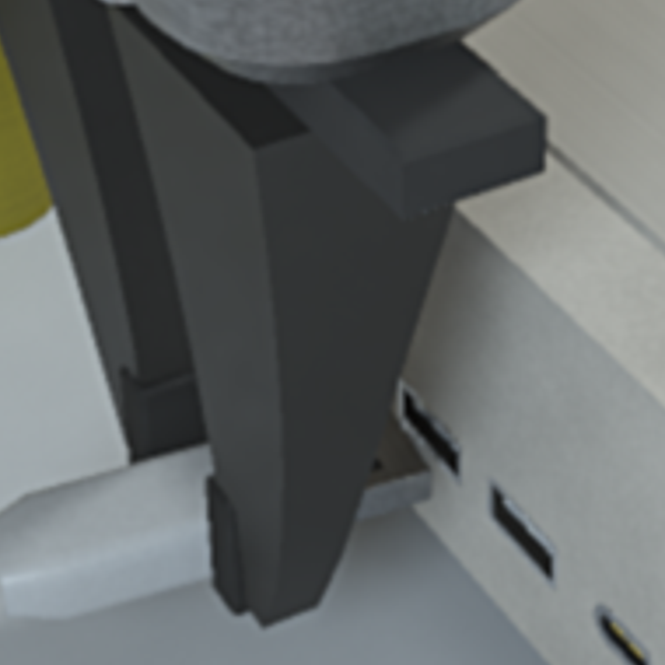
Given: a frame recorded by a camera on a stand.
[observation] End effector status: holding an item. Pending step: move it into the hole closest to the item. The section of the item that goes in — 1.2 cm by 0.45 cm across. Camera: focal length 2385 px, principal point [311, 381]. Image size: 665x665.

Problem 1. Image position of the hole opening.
[430, 431]

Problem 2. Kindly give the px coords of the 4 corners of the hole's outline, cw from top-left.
[403, 385], [458, 446], [458, 478], [403, 417]

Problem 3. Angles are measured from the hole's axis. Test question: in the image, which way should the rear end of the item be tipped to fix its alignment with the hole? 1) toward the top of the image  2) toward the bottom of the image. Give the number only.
2

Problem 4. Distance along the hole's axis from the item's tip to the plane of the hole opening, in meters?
0.0026 m

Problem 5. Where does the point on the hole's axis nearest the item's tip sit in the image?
[410, 439]

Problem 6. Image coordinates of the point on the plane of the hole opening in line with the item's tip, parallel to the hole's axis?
[430, 445]

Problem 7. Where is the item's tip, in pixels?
[411, 453]

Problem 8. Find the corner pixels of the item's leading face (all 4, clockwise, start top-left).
[390, 406], [432, 470], [432, 500], [390, 436]

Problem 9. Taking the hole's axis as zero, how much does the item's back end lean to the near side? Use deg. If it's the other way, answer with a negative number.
-5

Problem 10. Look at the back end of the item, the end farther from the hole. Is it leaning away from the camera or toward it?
Away

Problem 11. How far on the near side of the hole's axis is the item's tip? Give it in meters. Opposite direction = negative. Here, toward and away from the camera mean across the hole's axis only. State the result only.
-0.0013
